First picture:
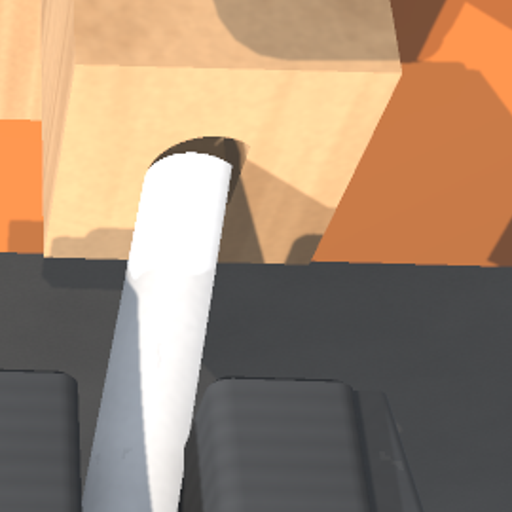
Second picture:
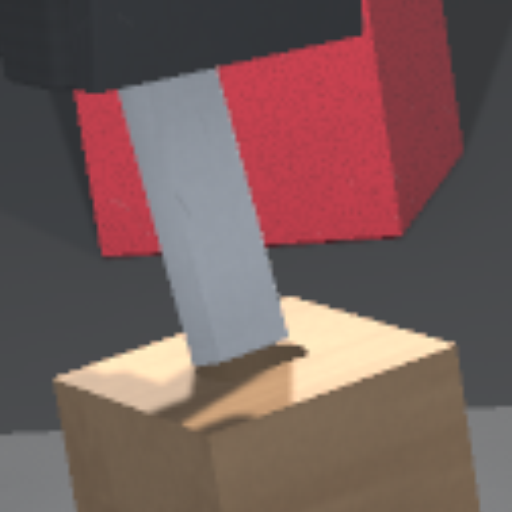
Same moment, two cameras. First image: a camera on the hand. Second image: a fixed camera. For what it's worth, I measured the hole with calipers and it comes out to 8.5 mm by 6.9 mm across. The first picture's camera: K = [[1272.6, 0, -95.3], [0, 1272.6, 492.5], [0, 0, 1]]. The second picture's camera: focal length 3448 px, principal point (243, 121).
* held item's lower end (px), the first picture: (194, 187)
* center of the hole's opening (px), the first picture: (204, 174)
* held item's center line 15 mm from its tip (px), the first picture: (164, 357)
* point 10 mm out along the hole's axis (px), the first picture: (213, 287)
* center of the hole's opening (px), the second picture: (251, 361)
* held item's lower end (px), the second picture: (240, 350)
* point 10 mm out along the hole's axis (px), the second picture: (231, 232)
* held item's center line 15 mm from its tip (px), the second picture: (187, 154)
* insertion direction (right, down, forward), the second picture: [0.15, 0.96, 0.24]
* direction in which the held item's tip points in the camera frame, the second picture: [0.26, 0.96, 0.08]
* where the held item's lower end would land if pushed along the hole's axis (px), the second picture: (242, 361)
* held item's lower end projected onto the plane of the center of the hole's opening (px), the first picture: (193, 177)
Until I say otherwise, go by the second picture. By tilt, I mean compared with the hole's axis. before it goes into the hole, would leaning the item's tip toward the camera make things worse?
yes
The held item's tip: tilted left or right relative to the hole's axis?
right
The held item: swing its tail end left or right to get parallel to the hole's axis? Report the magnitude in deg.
6.0 deg right
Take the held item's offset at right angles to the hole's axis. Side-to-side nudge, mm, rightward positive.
1 mm
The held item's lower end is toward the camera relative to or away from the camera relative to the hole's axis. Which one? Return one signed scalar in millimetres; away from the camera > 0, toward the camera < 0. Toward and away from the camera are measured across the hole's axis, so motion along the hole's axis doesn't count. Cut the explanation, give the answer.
0
